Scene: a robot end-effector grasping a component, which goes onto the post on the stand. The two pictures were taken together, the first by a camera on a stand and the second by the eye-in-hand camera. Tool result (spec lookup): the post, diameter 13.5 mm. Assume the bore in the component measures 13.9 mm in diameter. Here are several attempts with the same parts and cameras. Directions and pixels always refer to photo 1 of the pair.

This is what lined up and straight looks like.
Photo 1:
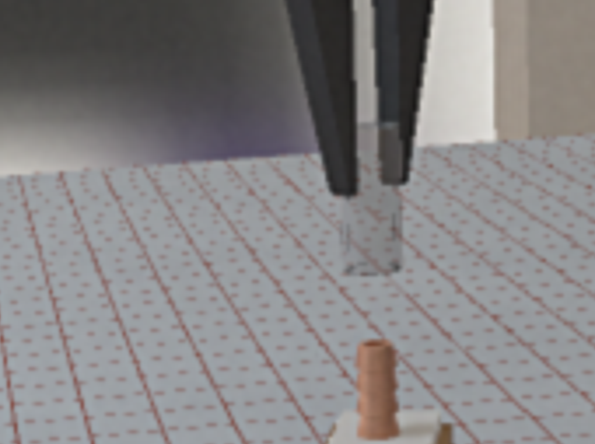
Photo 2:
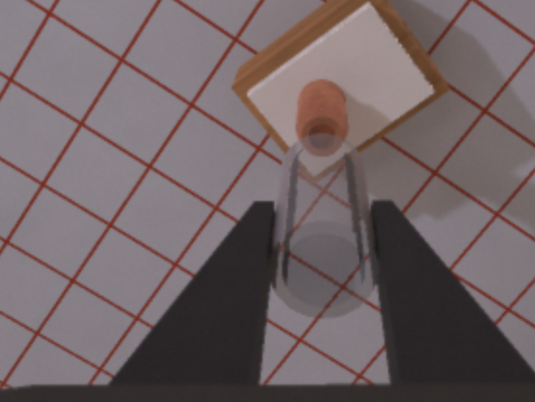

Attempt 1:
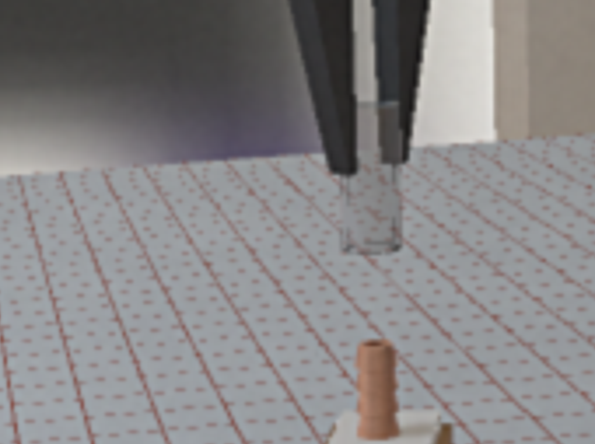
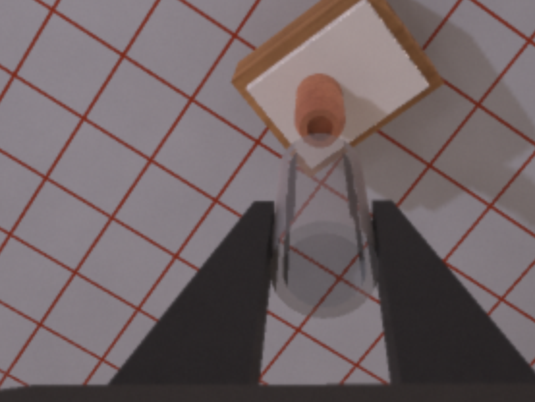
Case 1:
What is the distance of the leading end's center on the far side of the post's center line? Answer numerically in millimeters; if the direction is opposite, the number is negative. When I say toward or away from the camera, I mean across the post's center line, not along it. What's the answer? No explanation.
0
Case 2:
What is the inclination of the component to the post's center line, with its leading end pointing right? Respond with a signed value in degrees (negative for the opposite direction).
0
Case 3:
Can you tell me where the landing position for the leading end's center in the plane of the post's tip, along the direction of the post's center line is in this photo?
(375, 343)
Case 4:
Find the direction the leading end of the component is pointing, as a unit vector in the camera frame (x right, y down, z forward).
[0.04, 0.96, 0.28]

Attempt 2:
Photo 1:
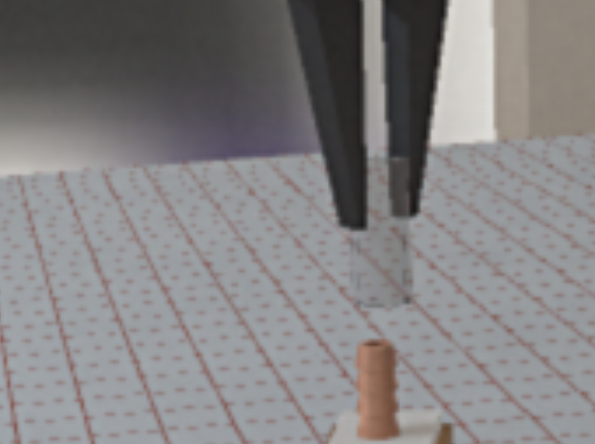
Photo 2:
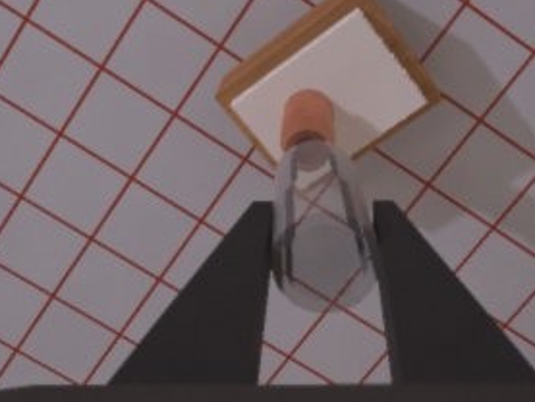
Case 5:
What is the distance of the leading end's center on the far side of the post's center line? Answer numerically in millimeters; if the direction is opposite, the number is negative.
0
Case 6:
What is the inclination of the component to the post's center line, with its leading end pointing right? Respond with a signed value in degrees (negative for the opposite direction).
+1
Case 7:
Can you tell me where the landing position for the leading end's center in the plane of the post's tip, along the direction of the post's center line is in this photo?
(384, 343)
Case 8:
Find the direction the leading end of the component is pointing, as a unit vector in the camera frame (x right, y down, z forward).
[0.06, 0.98, 0.21]
